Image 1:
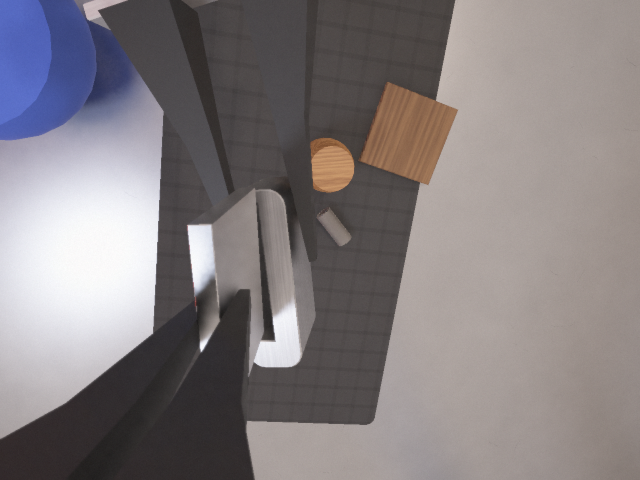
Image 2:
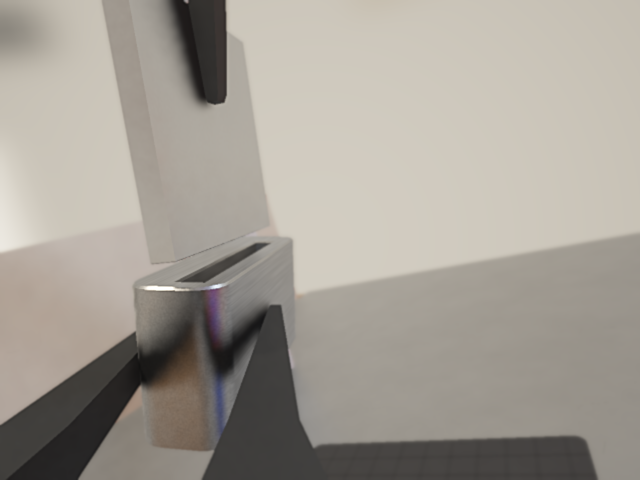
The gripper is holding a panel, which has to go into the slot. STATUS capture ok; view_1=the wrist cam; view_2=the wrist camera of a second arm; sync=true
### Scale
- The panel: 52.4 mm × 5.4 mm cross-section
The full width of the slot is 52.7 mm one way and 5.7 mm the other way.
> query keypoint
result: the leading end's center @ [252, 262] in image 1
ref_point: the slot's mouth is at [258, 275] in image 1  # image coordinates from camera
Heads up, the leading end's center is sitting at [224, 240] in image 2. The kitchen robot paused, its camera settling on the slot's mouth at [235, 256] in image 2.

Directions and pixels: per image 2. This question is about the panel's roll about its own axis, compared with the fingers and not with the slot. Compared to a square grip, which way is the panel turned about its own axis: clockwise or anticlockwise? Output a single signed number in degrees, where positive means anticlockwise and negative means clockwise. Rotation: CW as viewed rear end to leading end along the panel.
0
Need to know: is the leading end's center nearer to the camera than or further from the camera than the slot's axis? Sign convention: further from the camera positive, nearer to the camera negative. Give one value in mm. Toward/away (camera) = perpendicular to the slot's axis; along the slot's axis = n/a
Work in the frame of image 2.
-6
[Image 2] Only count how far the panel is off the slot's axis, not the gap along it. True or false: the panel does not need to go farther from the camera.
False
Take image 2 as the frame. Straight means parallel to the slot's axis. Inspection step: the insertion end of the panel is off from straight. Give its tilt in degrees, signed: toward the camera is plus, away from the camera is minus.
2°
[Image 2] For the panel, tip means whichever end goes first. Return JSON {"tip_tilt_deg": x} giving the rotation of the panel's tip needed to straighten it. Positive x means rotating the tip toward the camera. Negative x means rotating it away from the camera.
{"tip_tilt_deg": -2}
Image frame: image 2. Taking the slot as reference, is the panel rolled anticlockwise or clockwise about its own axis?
Clockwise
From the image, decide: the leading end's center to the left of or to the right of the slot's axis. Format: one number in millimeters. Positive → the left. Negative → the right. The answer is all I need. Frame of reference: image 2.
3
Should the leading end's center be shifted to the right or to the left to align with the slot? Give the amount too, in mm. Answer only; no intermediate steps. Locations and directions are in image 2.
3 mm right
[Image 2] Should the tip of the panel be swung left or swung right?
It should be swung left.
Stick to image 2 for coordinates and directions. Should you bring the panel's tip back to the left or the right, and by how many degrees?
The left, 6°
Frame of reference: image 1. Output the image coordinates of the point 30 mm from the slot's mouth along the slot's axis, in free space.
[230, 310]
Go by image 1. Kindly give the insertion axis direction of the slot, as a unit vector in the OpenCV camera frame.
[0.14, -0.27, 0.95]
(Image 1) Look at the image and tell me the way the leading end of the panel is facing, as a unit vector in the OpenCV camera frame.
[0.03, -0.27, 0.96]
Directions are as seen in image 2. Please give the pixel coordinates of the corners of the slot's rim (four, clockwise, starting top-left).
[177, 281], [255, 241], [273, 241], [203, 282]
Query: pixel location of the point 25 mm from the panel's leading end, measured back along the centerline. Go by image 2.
[207, 137]
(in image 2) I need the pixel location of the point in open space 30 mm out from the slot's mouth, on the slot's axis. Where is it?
[229, 139]
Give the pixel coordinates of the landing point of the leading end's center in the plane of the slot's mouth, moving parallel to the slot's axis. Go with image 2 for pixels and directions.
[225, 262]
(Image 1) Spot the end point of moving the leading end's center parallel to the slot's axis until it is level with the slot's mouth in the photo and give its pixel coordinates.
[256, 257]
